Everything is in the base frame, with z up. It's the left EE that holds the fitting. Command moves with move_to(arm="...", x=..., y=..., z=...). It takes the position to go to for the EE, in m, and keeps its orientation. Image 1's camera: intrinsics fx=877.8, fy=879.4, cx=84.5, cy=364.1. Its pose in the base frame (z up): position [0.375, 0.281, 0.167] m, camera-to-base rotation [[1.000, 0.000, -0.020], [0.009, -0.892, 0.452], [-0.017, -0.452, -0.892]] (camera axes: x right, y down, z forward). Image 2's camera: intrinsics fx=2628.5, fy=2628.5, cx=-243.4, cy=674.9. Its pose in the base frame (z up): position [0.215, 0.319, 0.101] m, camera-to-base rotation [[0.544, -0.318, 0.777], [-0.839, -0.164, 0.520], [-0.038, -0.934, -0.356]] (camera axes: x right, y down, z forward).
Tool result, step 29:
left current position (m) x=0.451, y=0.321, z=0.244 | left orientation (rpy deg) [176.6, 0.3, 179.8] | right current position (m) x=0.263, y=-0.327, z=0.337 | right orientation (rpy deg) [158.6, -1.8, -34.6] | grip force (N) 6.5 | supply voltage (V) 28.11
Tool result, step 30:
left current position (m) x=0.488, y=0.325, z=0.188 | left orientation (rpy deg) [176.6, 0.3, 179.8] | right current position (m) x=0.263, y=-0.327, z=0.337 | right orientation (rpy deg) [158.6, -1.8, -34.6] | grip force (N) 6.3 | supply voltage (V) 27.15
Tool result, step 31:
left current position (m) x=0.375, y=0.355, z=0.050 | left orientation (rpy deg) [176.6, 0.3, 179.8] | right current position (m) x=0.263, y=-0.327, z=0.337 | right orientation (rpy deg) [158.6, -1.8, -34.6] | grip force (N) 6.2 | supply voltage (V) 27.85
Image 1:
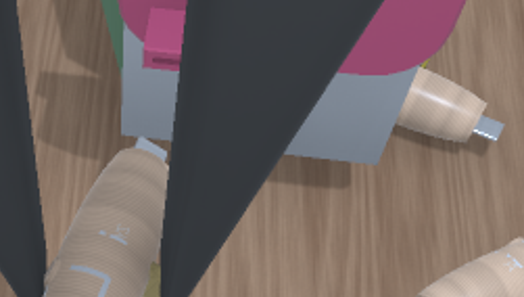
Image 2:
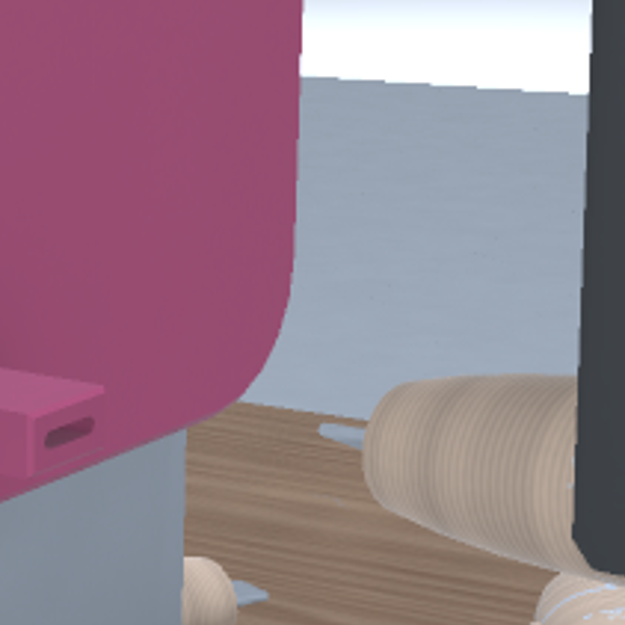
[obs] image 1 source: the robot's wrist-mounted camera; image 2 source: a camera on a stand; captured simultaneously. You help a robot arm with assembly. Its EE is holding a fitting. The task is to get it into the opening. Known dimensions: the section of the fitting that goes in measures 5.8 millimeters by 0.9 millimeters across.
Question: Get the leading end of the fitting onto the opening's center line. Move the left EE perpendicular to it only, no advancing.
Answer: move_to(arm="left", x=0.375, y=0.355, z=0.047)
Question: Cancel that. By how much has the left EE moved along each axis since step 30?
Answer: x=-0.113, y=0.030, z=-0.138
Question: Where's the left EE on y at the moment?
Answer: 0.355
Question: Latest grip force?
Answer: 6.2 N
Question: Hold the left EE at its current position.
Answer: move_to(arm="left", x=0.375, y=0.355, z=0.050)
